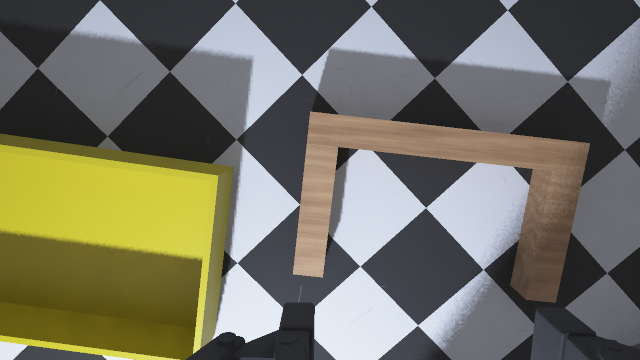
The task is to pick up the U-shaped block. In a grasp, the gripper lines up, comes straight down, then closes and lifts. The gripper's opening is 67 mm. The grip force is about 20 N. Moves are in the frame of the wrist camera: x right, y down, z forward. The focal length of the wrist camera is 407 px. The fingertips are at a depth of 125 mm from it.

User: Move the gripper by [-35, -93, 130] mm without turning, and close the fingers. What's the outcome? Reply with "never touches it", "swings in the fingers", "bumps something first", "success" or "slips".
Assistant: bumps something first

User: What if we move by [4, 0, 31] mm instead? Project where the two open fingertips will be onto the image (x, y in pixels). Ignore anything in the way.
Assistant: [326, 301] and [501, 304]

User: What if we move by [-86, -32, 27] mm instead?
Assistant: [85, 219] and [264, 223]
